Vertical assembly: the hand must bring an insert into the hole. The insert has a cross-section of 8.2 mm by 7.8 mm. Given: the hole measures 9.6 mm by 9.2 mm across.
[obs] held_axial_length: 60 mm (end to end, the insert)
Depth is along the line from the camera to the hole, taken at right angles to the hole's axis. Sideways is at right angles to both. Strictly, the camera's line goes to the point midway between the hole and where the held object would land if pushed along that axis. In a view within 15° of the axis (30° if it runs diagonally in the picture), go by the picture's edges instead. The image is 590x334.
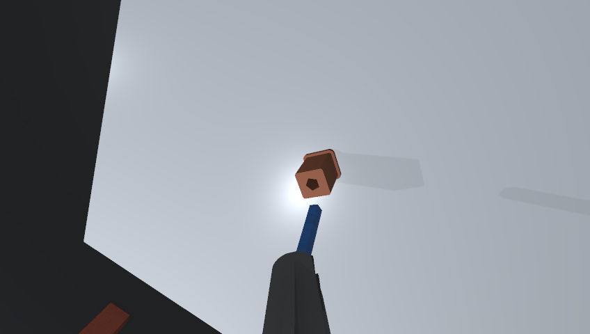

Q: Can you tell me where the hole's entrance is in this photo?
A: (312, 184)

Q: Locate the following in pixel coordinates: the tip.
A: (315, 208)

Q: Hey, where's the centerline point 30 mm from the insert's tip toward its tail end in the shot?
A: (304, 246)

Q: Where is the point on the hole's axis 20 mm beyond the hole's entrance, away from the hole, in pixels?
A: (304, 198)

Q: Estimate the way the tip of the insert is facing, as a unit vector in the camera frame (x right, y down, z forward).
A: [0.24, -0.57, 0.79]

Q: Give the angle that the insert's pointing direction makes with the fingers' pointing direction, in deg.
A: 21.3°

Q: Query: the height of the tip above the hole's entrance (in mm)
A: 24.7 mm

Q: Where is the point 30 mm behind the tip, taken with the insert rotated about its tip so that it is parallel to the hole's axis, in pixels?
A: (301, 238)

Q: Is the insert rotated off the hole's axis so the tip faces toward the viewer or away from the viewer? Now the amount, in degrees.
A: toward, 8.1°

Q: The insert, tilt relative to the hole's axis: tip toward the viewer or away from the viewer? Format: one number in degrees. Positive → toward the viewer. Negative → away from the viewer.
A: +8.1

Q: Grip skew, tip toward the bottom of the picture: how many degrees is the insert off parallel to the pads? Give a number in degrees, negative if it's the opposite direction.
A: -10.6

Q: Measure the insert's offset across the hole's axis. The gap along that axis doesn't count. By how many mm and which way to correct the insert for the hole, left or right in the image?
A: 8.7 mm left

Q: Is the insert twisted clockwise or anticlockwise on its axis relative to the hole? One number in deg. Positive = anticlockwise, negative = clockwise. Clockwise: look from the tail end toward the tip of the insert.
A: +10.5

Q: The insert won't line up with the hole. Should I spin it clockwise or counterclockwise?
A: Spin it 10.5° clockwise.

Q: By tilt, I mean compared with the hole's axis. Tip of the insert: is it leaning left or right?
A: Left.
